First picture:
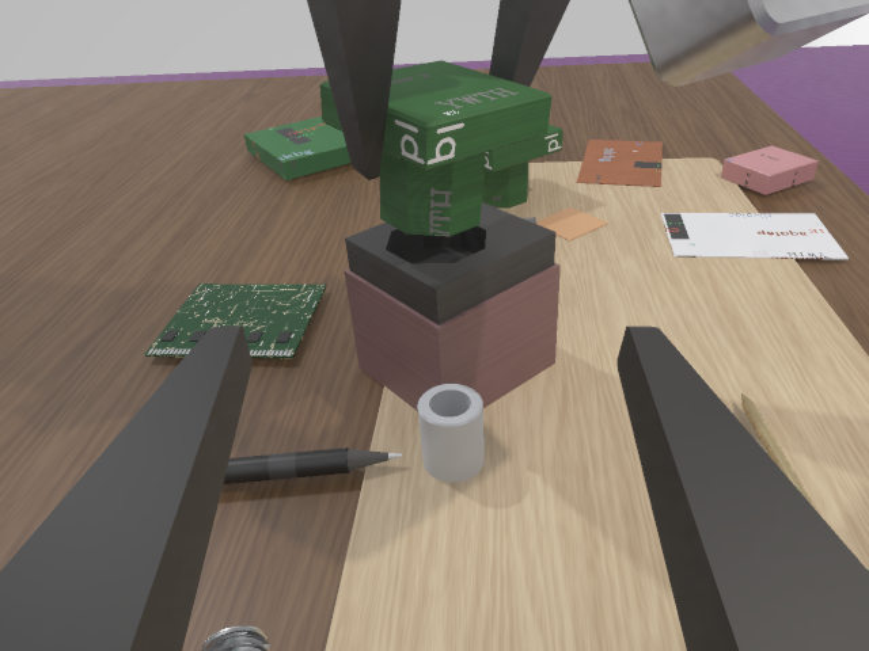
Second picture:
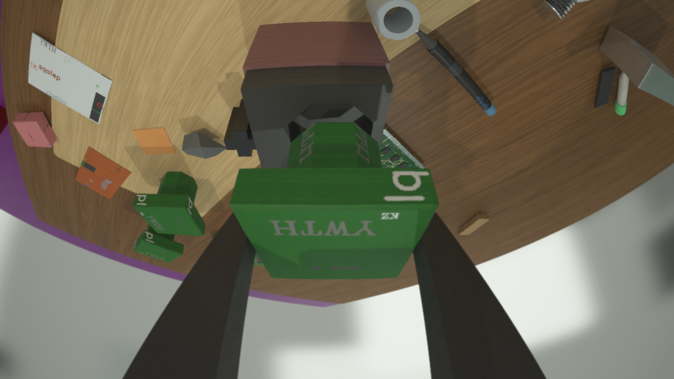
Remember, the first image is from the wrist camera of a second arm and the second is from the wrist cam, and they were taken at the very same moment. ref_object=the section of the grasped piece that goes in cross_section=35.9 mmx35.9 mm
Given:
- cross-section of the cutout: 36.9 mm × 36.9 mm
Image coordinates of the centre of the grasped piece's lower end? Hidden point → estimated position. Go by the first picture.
(431, 213)

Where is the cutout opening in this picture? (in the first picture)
(436, 239)

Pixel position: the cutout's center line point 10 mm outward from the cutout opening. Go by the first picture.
(435, 215)

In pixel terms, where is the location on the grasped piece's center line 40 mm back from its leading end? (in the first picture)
(434, 103)

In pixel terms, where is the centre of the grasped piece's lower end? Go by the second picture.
(334, 155)

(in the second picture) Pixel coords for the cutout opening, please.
(330, 135)

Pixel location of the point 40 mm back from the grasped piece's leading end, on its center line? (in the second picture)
(334, 239)

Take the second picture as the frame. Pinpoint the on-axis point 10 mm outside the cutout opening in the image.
(332, 152)

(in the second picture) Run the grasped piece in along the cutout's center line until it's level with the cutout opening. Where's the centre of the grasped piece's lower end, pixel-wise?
(332, 136)

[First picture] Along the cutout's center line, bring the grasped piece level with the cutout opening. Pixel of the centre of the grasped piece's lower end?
(433, 239)

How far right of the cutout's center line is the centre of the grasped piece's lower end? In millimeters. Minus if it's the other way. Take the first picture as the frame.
-1.3

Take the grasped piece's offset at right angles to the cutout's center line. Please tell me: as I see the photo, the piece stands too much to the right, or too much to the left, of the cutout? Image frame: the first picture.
Too much to the left

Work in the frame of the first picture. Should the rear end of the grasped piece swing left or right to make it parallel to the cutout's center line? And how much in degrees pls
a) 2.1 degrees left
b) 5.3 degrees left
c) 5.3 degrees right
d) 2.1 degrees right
b

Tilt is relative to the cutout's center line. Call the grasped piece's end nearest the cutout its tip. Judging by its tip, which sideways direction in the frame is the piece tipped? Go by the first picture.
Left

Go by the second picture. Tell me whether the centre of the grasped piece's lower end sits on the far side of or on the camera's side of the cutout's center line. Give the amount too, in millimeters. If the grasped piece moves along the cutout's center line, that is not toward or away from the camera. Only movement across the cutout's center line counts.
far side, 1.0 mm
